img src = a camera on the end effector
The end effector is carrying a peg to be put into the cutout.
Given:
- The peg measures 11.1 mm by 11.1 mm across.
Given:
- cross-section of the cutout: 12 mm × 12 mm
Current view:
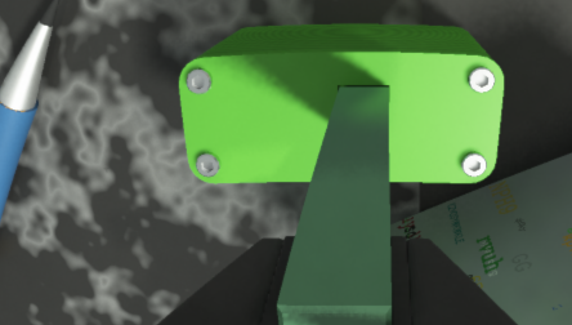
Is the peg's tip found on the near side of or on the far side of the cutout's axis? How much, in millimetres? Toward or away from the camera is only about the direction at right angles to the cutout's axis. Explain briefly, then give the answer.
Tip at [364, 109], cutout at [363, 109]
Gap along the axis ≈ 1.1 mm
Pushed straight in, it lands at [364, 108]
Its miss has a component of 1.6 px to the near side
Scale that way ≈ 4.07 px/mm
Offset = 1.6 / 4.07 = 0.4 mm
So: 0.4 mm to the near side
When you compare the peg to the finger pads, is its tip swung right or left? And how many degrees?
0°
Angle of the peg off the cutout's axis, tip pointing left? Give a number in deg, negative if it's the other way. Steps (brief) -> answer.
Tip at [364, 109]
50 mm back along its center line: [352, 201]
If it were straight, that would be at [352, 200]
The difference has a component of 0.6 px left
At about 6.54 px/mm, that's 0.6 / 6.54 = 0.1 mm
Its back end leans asin(0.1 / 50) = 0° that way
So: 0
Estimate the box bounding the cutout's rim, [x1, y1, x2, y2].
[337, 84, 389, 134]
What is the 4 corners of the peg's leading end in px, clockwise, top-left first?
[342, 88], [386, 88], [385, 129], [342, 129]
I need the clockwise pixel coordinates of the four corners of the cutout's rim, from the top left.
[337, 84], [389, 85], [388, 134], [337, 133]
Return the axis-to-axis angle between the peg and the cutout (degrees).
0
